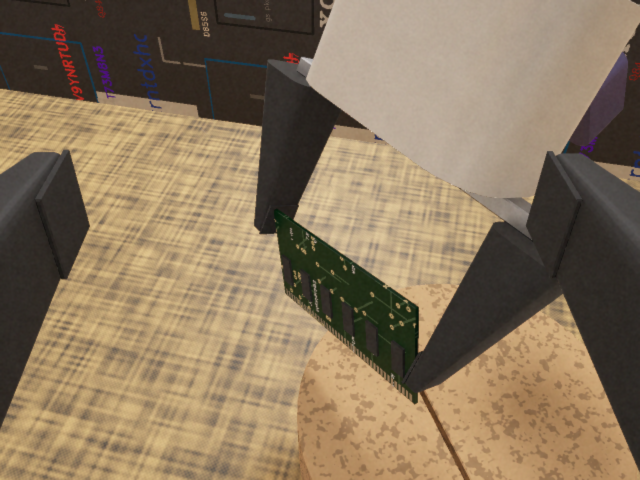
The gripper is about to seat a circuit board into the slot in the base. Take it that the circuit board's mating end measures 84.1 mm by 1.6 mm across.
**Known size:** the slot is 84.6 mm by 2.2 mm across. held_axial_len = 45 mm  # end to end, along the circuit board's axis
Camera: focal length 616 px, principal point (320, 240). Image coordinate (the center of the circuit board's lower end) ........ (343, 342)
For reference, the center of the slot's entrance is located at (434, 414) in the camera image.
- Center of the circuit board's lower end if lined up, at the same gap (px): (441, 385)
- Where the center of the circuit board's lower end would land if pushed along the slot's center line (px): (342, 372)
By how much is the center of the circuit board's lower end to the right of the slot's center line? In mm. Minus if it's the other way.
-40.0
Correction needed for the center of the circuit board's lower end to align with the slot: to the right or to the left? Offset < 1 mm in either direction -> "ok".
Right
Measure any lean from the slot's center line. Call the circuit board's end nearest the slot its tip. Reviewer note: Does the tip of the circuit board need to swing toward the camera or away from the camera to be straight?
The tip needs to swing 11° away from the camera.
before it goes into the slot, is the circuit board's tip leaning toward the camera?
yes
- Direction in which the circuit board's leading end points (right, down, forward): [0.08, 0.83, 0.55]
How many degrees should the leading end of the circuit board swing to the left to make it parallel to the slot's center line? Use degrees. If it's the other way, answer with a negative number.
7
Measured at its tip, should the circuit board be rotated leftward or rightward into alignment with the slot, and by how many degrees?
Leftward, 7°
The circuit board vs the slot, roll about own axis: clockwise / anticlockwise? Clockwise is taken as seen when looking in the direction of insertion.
Anticlockwise
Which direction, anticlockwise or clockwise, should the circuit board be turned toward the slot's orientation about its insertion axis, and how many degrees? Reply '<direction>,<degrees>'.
clockwise,18
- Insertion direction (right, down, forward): [0.00, 0.70, 0.71]
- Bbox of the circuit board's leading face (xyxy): [287, 294, 414, 401]
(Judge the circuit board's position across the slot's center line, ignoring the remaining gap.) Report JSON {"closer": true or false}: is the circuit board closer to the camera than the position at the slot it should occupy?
{"closer": false}
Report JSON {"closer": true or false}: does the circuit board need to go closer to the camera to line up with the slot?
{"closer": true}
